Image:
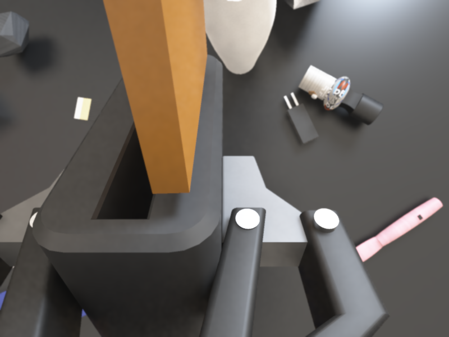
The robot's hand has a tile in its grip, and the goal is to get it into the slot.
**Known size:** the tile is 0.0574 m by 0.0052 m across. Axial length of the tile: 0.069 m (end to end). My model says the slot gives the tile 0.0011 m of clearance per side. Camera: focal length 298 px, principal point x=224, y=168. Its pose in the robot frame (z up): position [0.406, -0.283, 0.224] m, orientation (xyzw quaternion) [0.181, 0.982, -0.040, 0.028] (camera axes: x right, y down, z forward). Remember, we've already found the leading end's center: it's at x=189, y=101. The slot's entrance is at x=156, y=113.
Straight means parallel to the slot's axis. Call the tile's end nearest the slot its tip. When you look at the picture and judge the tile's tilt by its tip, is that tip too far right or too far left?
The tip is too far right.
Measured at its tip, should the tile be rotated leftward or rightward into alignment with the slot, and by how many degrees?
Leftward, 2°
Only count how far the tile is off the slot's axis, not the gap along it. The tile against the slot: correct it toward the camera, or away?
away
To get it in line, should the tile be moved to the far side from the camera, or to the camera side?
To the far side from the camera, 2 mm.
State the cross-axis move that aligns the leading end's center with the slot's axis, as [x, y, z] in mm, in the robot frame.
[7.2, -2.8, 0.4]
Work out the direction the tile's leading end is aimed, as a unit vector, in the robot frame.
[0.27, 0.68, -0.69]
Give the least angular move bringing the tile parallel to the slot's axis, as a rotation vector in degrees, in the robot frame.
[-1, -1, -1]
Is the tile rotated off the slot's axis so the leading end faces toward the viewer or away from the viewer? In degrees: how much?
toward, 1 deg
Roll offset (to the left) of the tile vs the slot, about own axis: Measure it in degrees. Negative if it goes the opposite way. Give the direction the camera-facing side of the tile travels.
0
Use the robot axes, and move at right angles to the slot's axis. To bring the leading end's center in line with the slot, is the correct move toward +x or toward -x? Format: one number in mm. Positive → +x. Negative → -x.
+7
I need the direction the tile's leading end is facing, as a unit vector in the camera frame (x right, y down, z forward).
[0.03, 0.77, 0.63]
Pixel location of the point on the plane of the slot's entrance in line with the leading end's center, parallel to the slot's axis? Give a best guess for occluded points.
x=190, y=114
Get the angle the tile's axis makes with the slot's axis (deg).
2 deg
